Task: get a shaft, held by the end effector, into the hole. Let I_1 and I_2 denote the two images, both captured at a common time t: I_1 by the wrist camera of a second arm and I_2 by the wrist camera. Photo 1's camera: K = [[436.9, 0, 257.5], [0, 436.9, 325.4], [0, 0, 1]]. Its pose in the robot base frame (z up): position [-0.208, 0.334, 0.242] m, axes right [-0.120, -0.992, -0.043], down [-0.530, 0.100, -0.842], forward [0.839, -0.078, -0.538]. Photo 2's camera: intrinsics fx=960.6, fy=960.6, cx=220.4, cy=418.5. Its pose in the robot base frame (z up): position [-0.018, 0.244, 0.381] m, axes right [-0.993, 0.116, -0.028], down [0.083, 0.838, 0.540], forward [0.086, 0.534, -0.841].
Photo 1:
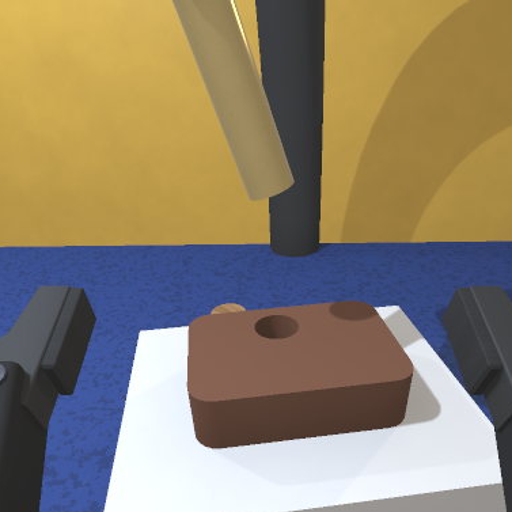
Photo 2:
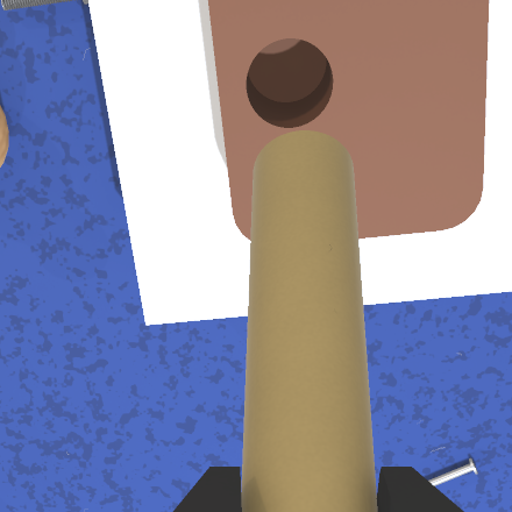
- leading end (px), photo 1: (271, 189)
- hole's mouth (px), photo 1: (276, 326)
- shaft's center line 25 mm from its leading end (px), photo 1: (250, 130)
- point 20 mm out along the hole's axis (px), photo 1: (275, 292)
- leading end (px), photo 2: (303, 173)
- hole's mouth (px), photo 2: (289, 84)
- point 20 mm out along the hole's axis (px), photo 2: (292, 104)
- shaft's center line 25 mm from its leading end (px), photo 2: (304, 256)
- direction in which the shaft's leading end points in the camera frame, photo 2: [0.04, -0.78, 0.63]
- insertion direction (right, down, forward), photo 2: [0.03, -0.54, 0.84]
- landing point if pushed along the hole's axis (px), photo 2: (291, 87)
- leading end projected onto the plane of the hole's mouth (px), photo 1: (274, 327)
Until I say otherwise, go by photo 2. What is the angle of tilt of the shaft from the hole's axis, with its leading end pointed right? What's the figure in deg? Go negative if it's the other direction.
1
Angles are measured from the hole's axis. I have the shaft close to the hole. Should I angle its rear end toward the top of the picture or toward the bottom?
Top
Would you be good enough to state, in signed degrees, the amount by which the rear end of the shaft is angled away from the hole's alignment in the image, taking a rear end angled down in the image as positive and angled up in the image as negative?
+18°
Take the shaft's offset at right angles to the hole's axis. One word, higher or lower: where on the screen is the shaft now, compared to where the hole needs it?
lower
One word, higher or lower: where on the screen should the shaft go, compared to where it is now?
higher
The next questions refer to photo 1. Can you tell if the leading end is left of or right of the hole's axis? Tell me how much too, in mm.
0.9 mm left
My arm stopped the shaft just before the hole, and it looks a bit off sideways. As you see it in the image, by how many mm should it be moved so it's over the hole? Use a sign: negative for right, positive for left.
-0.9 mm
